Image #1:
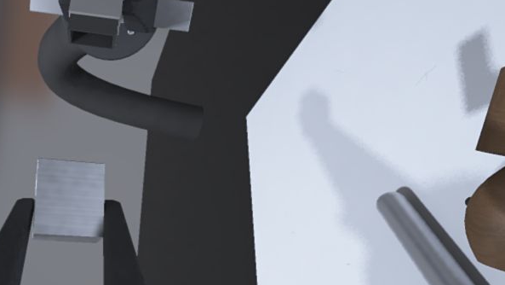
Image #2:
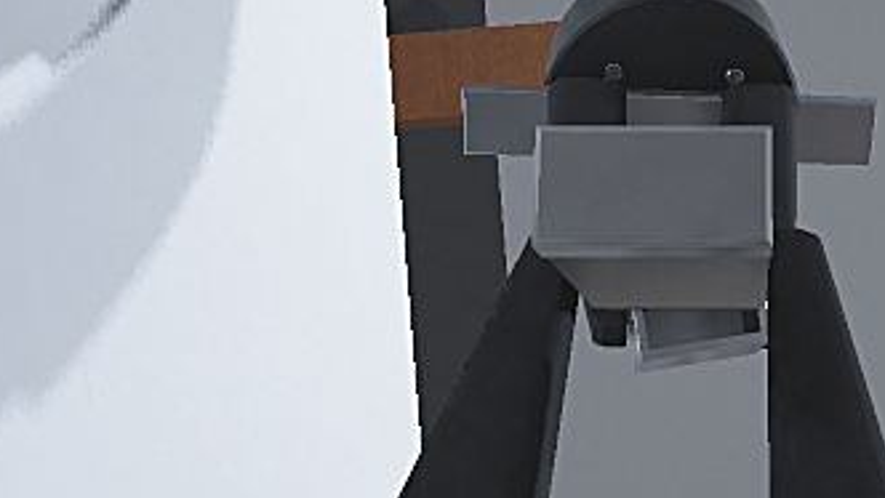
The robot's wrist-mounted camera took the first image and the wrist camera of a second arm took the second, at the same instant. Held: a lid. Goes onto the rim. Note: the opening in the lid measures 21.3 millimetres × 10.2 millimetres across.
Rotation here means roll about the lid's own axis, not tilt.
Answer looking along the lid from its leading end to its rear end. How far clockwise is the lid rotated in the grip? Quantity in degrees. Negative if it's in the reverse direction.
-10.1
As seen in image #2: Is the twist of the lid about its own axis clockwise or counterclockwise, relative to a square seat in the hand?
counterclockwise
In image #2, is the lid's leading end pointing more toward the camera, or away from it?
toward
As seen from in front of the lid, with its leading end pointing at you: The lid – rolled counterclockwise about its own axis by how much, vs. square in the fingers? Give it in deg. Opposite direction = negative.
10.1
